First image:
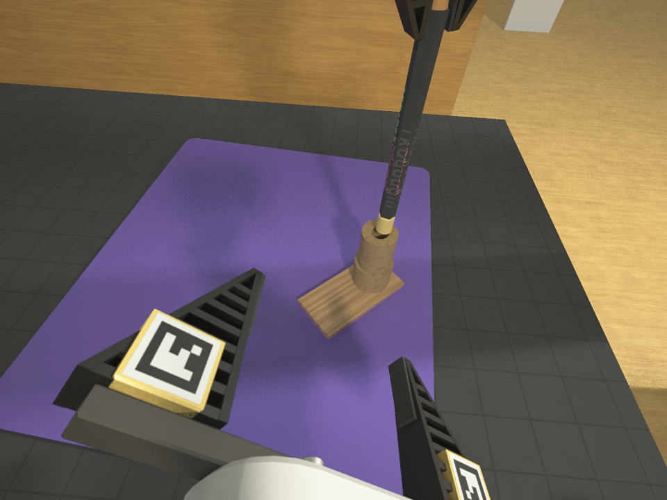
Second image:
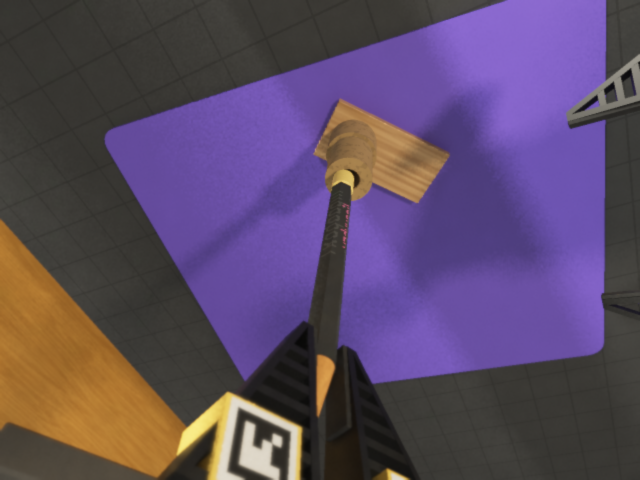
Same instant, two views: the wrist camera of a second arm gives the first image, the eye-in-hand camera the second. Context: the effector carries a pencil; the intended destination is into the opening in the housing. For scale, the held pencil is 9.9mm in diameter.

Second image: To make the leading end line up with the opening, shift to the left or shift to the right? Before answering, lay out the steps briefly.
Leading end at (343, 178), opening at (348, 180)
Gap along the axis ≈ 0.9 mm
Pushed straight in, it lands at (343, 177)
Its miss has a component of 5.1 px to the left
Scale that way ≈ 2.08 px/mm
Offset = 5.1 / 2.08 = 2.5 mm
Final answer: right
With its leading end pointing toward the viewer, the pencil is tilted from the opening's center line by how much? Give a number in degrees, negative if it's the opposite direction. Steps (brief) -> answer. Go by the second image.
If it were straight, the pencil would be seen about 25° from end-on
It's seen about 25° from end-on
Its rear end leans 25 - 25 = 0°
Final answer: 0
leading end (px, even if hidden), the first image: (383, 229)
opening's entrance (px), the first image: (380, 232)
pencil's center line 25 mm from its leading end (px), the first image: (390, 199)
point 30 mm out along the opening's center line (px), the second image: (345, 210)
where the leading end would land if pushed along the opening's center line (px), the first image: (383, 230)
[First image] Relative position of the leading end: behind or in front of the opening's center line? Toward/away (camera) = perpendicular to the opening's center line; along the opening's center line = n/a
behind
